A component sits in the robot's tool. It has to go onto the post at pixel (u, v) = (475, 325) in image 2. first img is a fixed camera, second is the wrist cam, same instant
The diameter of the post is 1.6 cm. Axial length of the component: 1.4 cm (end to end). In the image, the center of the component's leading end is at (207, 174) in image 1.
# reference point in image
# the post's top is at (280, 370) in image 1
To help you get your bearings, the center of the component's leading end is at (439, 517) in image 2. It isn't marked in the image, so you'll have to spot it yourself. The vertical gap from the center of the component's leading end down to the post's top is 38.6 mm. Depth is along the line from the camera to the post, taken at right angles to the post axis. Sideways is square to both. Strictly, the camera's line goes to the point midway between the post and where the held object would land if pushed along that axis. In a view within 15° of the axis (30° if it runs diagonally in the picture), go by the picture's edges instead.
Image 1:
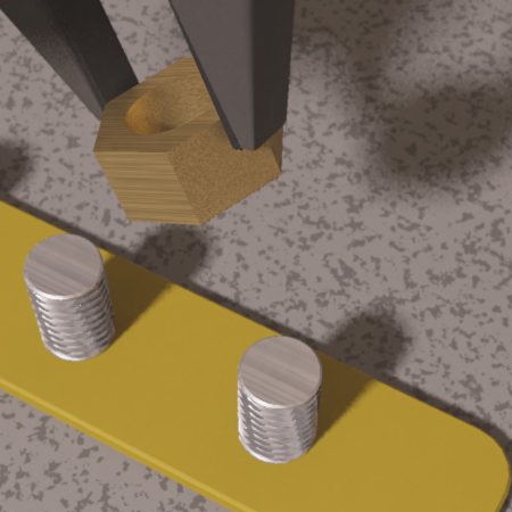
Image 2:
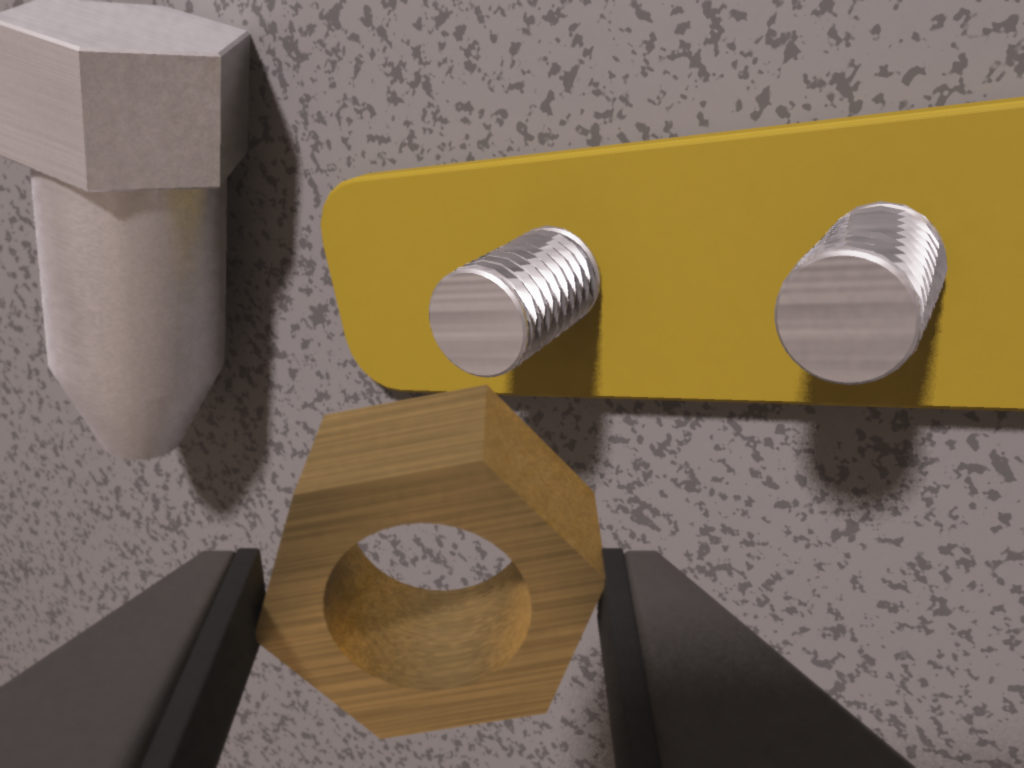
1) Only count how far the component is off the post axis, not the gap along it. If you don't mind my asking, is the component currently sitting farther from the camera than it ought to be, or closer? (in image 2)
closer
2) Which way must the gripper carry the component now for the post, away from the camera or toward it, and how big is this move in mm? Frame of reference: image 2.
Away from the camera, 12.1 mm.
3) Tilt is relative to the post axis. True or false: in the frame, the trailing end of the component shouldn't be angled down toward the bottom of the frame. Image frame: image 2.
True
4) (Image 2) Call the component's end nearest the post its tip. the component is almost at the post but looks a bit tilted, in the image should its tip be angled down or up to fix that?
its tip should be angled down.
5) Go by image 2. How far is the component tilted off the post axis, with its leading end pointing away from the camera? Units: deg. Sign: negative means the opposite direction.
+21
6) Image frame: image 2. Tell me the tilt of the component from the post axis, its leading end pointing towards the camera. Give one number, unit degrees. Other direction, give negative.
-21
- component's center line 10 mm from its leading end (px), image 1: (183, 121)
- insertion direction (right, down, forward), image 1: [0.01, 0.49, 0.87]
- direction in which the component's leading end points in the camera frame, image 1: [0.36, 0.71, 0.60]
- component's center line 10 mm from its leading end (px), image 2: (430, 583)
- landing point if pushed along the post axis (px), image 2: (604, 372)
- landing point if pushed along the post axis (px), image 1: (212, 303)
